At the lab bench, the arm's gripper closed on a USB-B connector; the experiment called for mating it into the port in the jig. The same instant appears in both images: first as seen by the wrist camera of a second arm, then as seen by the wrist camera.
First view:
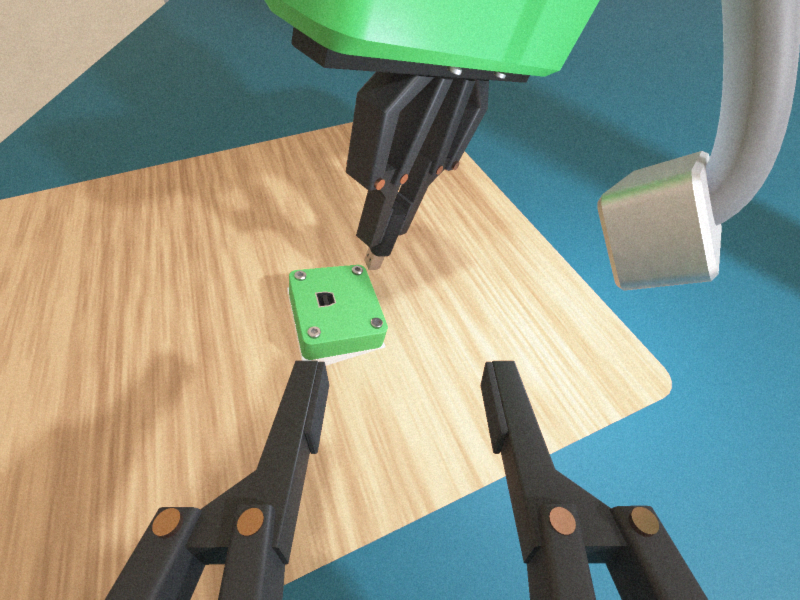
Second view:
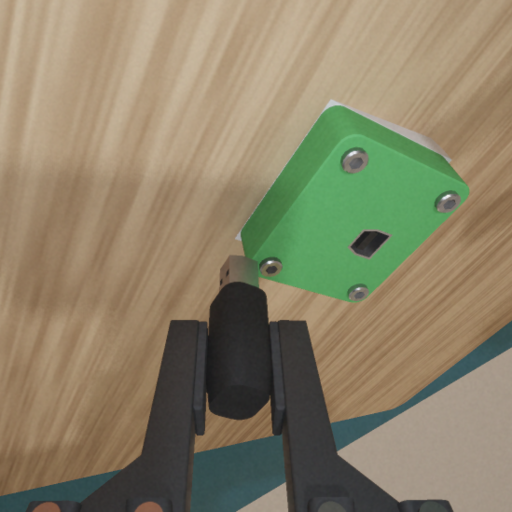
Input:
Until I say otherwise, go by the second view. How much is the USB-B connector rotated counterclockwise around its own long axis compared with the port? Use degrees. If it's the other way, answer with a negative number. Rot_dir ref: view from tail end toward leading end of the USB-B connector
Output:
2
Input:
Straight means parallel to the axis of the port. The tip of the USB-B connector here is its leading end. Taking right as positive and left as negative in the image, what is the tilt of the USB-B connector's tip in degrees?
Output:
6°
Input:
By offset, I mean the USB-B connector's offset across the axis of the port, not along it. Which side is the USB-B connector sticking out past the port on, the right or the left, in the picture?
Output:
left
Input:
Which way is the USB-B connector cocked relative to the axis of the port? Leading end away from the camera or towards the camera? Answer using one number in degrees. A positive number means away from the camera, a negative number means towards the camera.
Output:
5
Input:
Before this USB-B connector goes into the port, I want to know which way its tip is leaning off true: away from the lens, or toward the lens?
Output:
Away from the lens
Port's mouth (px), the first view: (325, 298)
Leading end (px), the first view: (372, 265)
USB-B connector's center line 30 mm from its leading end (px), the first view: (389, 221)
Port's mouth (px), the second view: (368, 243)
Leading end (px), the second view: (237, 266)
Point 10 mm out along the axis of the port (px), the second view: (382, 270)
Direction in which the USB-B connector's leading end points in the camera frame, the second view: [0.00, -0.65, 0.76]
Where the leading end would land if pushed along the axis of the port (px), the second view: (236, 261)
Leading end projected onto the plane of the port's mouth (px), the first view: (371, 267)
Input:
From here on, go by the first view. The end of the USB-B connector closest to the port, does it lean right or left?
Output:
It leans left.
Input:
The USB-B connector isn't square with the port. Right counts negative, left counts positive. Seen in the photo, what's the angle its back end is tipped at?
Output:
-7°
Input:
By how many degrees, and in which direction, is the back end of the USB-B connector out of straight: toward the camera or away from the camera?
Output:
4°, away from the camera
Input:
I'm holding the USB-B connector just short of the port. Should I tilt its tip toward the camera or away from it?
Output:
Away from the camera.
